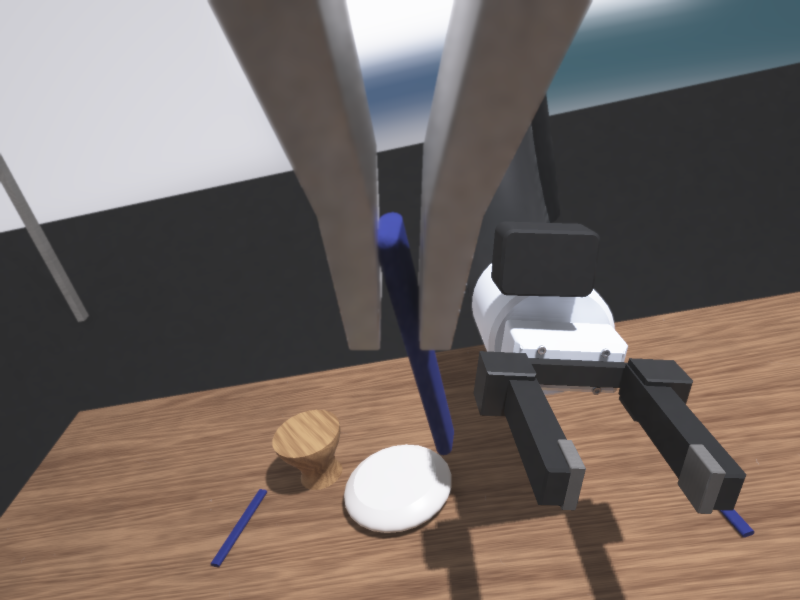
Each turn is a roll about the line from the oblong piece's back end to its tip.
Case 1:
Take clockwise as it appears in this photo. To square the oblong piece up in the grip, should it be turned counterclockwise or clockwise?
counterclockwise

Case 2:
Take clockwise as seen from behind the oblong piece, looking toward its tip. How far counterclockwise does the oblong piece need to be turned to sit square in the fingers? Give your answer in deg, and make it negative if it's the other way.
10.1

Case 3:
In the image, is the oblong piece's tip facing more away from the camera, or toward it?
away
